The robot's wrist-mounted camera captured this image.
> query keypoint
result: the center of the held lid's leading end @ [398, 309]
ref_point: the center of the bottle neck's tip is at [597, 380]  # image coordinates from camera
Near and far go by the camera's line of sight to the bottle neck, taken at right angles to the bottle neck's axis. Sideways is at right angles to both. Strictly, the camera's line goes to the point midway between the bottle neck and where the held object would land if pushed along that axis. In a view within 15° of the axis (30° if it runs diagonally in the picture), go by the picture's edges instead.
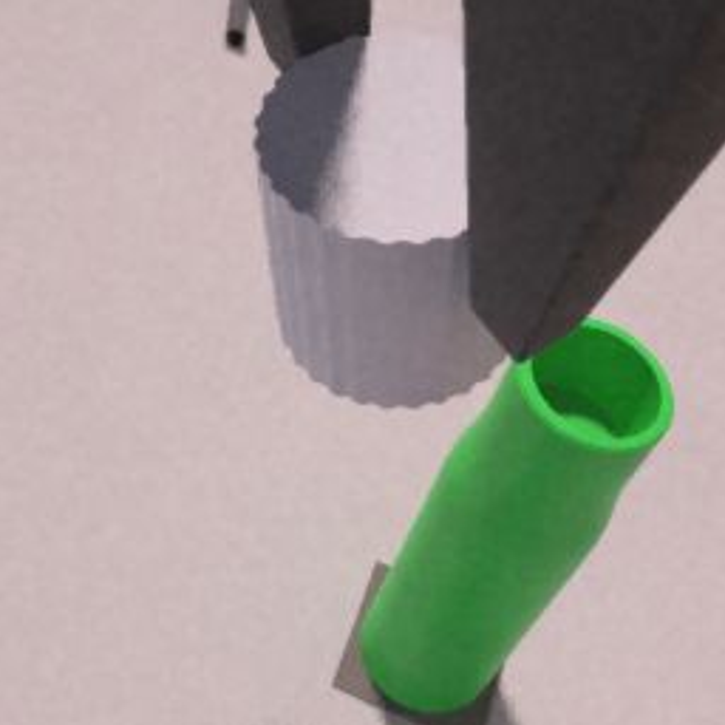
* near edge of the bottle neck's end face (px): [572, 439]
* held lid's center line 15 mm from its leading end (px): [399, 197]
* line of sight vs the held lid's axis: 41.3 degrees
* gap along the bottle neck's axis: 5 mm
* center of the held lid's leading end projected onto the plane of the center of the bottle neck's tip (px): [387, 339]
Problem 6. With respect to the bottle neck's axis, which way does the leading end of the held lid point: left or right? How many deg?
12.6 degrees right
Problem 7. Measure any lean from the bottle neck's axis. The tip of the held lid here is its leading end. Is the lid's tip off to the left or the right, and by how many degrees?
The right, 12.6°
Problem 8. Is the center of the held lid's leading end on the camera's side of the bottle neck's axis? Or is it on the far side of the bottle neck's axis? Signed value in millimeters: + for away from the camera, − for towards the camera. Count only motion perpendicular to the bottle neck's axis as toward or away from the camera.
-9
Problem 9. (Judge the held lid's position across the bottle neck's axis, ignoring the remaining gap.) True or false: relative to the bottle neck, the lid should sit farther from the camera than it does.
True
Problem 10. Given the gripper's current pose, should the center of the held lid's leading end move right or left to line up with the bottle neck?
right
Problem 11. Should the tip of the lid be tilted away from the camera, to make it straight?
No
